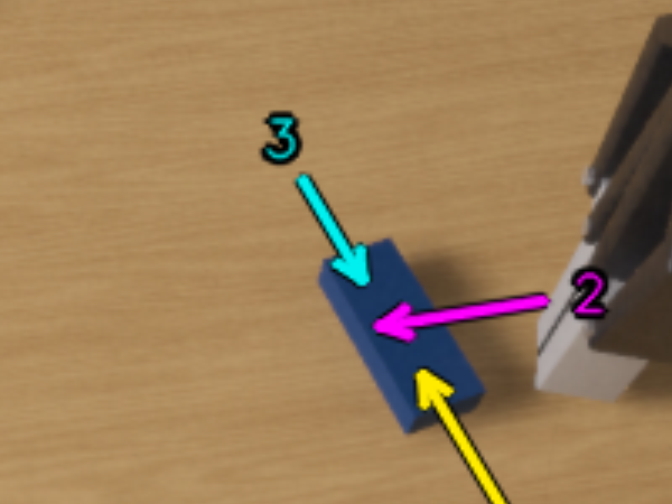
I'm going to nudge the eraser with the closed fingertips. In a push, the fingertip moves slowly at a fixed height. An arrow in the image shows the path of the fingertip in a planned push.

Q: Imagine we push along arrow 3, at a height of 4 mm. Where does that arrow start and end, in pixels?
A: From (303, 180) to (362, 279)

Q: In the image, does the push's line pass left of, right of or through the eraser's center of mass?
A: Through it

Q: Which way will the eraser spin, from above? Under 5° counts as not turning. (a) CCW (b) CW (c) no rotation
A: c
